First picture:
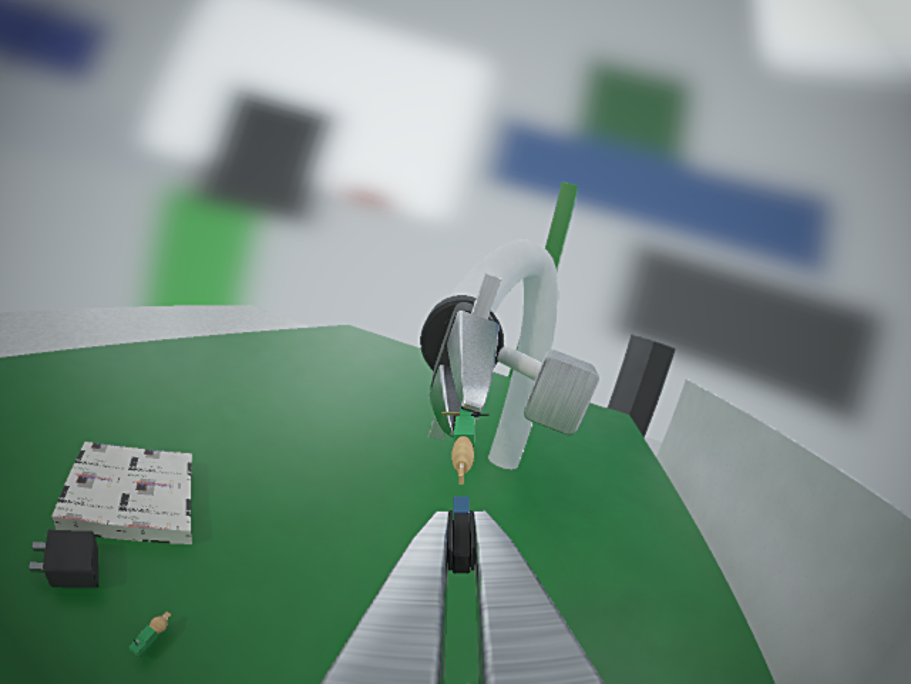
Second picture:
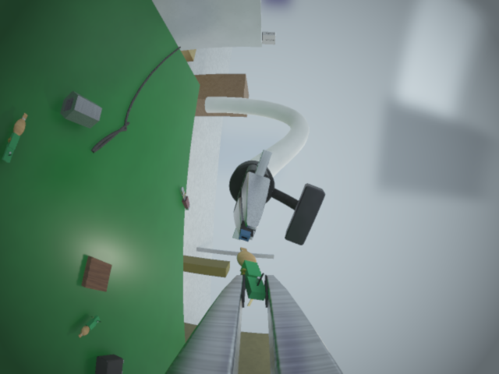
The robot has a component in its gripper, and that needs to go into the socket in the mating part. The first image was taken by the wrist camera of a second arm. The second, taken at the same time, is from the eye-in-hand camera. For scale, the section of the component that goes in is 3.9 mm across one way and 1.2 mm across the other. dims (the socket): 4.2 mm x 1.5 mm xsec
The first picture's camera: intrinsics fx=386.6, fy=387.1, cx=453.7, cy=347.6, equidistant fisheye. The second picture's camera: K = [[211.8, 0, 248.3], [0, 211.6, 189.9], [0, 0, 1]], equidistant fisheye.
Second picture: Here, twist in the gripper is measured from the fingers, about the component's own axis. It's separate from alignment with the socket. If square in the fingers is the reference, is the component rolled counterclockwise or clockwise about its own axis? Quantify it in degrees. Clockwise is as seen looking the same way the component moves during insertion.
Can't tell exactly from this view: probably between 41° clockwise and 10° clockwise. A closer look or another angle would help.
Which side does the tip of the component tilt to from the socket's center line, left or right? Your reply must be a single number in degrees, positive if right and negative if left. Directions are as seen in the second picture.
-11
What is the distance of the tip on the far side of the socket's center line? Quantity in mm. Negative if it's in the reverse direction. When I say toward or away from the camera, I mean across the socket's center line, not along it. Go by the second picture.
0.1
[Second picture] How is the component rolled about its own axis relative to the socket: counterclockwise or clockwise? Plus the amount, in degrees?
Can't tell exactly from this view: somewhere between 7° clockwise and 24° counterclockwise. I'd look again from closer, or from another side.
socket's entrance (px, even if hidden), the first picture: (461, 506)
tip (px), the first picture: (460, 480)
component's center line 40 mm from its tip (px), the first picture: (466, 412)
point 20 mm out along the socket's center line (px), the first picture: (461, 470)
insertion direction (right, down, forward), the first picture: [-0.01, 0.22, -0.98]
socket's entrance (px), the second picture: (244, 237)
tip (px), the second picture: (243, 248)
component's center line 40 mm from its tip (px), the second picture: (256, 292)
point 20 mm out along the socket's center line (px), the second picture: (242, 253)
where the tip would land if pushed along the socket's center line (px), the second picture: (244, 237)
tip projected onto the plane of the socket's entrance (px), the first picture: (460, 506)
